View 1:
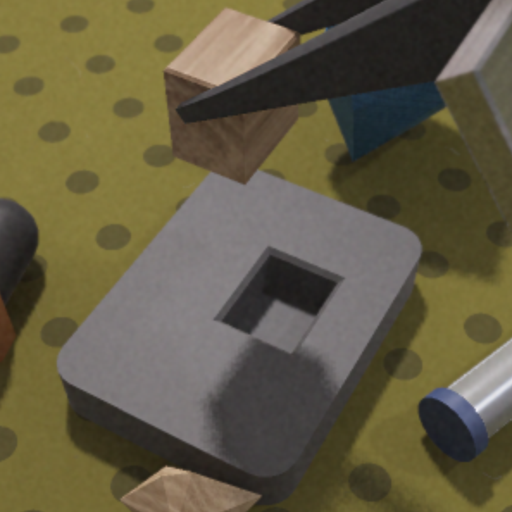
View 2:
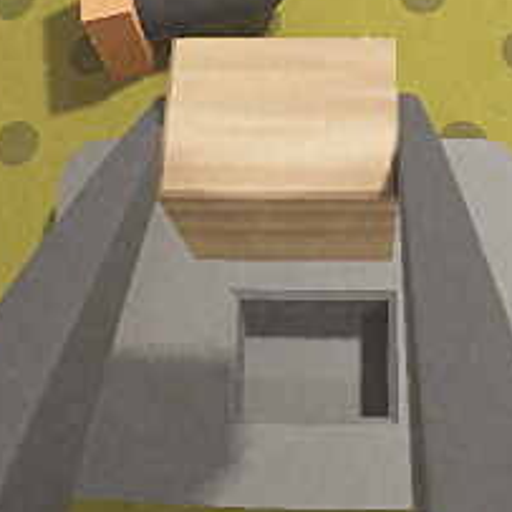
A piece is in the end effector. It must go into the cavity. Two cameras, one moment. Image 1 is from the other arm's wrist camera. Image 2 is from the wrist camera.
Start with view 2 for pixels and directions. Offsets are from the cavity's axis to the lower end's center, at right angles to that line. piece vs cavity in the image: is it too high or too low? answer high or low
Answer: high
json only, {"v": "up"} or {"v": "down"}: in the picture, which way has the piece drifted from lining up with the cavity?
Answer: {"v": "up"}
